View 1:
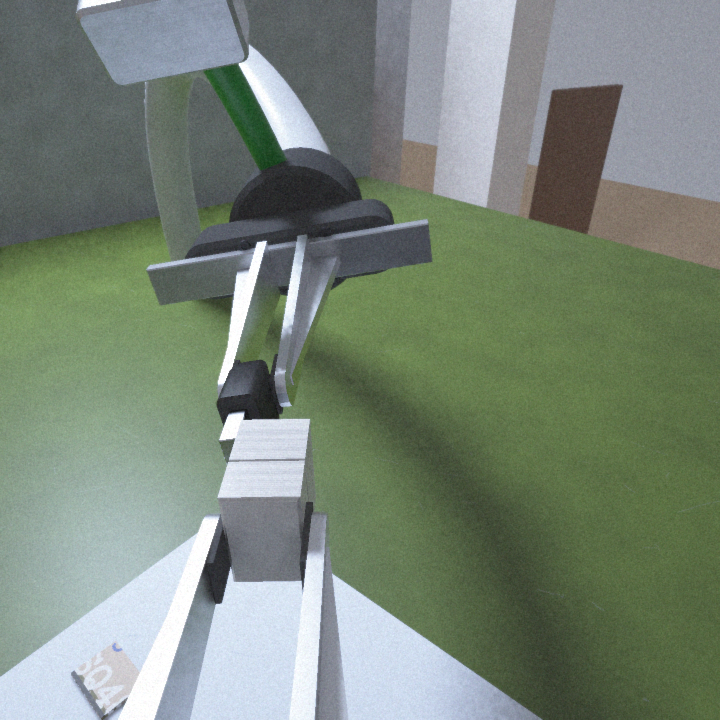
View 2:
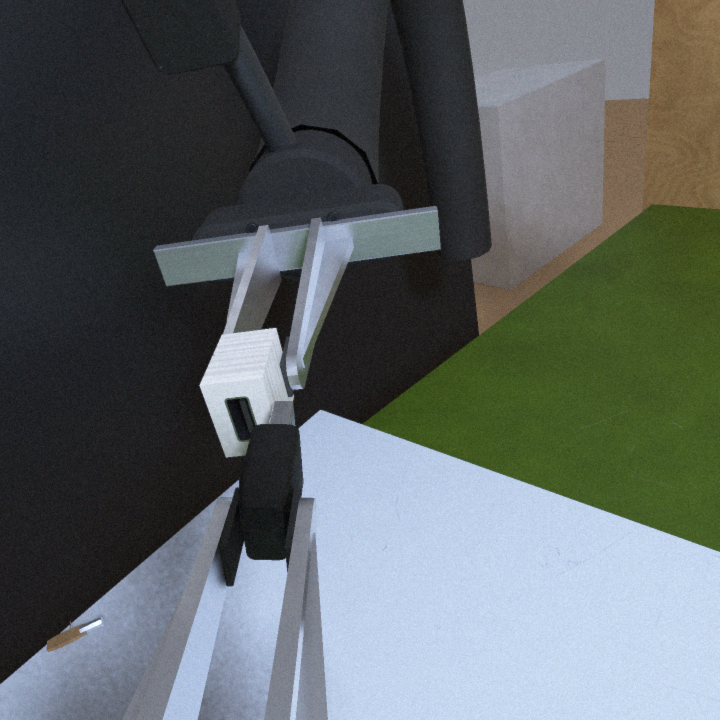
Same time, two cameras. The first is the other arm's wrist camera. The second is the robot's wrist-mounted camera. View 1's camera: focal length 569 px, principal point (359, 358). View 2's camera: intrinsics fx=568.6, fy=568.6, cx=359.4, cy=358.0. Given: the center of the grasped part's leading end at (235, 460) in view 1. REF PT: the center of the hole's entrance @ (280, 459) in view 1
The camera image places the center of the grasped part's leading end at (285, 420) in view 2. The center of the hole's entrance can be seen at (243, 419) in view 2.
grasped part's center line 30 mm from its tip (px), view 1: (256, 390)
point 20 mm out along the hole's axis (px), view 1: (289, 408)
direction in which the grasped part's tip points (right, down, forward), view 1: [0.00, 0.48, -0.88]
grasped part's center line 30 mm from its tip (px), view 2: (266, 520)
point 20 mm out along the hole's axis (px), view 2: (225, 479)
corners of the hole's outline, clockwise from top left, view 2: (225, 399), (246, 397), (259, 438), (239, 440)
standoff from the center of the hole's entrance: 1.0 mm
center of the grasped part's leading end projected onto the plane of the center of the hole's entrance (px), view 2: (286, 417)
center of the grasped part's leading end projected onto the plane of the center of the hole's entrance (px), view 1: (234, 463)

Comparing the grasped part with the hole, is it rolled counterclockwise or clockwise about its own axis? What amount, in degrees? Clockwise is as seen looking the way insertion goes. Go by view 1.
clockwise, 8.5°

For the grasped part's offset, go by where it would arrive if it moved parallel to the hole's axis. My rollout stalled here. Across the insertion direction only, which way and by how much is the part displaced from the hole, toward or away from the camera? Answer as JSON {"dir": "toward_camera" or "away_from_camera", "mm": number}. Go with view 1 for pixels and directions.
{"dir": "away_from_camera", "mm": 3.7}

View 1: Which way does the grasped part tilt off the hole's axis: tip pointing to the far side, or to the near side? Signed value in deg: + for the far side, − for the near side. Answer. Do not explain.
-1.4

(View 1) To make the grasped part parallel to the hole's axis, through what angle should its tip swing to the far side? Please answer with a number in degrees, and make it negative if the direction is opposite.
+1.4

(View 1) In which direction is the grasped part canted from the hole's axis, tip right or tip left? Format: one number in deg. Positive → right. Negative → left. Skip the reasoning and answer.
-0.4

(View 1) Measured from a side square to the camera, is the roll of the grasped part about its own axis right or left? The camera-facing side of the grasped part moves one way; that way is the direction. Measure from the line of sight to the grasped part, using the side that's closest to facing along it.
left
